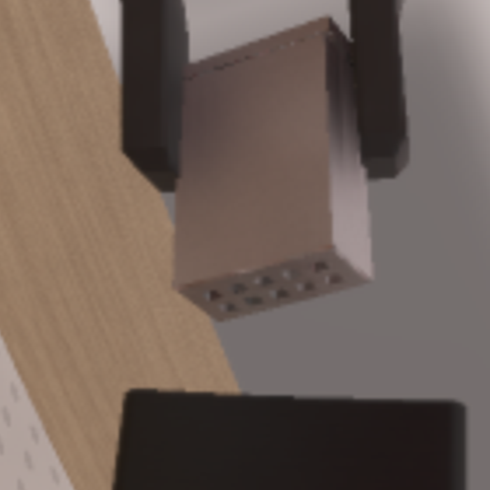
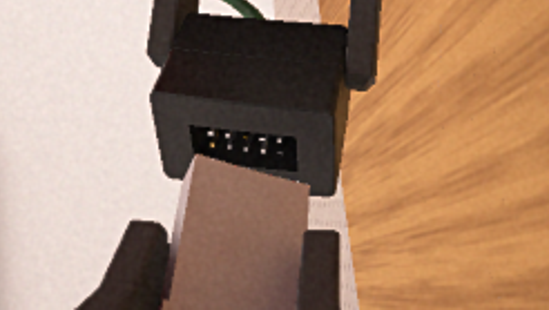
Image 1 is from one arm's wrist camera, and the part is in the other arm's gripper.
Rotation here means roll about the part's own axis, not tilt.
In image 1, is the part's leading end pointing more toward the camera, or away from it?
Toward
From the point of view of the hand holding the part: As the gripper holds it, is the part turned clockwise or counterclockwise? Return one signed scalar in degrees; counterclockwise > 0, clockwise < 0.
-22
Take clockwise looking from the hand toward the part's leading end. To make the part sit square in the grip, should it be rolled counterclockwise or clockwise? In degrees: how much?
Counterclockwise, 22°
